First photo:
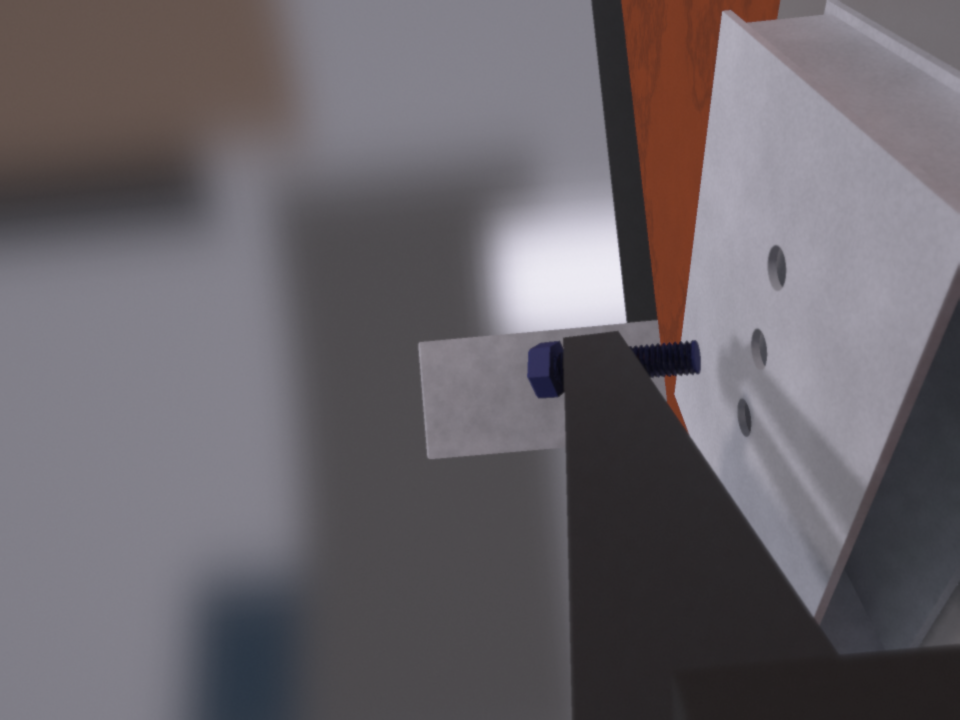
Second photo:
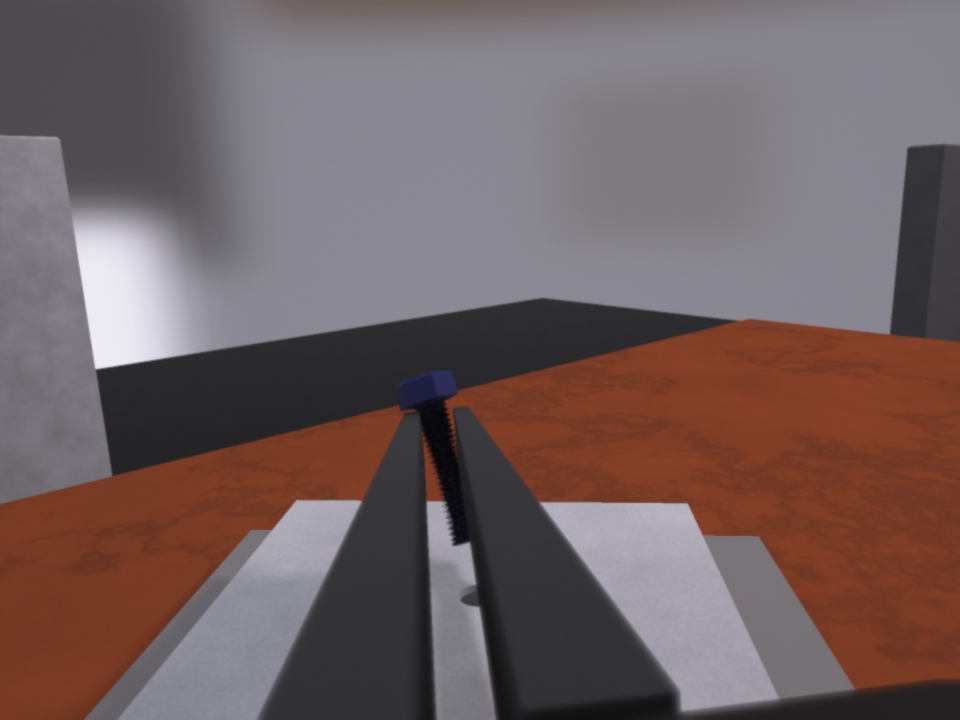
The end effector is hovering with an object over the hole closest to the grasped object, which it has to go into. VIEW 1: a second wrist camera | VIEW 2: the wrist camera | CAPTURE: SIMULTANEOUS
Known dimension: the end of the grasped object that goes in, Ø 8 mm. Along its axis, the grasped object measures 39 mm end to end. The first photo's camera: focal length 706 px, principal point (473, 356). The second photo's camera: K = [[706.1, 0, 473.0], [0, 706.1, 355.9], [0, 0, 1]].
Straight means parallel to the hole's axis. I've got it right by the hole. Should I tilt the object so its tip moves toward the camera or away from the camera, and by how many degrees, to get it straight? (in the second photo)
Tip away from the camera, 22°
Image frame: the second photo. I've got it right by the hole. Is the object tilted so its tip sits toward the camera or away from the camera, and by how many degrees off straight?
Tip toward the camera, 22°
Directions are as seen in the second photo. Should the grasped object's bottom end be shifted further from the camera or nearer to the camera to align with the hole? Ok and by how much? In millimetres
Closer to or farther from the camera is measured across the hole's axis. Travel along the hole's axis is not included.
nearer, 1.9 mm
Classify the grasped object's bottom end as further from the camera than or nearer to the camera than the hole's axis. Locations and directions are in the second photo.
further
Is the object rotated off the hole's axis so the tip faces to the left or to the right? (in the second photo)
right
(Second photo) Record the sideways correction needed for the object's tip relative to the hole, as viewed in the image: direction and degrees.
Left, 14°
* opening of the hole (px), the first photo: (758, 349)
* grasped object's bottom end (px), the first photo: (697, 357)
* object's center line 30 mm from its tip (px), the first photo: (569, 367)
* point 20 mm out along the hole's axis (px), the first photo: (666, 357)
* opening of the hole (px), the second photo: (479, 595)
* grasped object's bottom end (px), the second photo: (468, 541)
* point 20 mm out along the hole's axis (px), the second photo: (476, 513)
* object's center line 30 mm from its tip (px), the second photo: (432, 413)
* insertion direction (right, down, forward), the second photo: [0.03, 0.98, 0.22]
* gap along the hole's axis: 12.5 mm
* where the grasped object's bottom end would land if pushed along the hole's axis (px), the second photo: (470, 591)
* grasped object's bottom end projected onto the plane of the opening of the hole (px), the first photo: (754, 352)
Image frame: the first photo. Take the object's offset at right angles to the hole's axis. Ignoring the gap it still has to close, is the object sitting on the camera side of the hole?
No
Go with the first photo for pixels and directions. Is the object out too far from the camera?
Yes
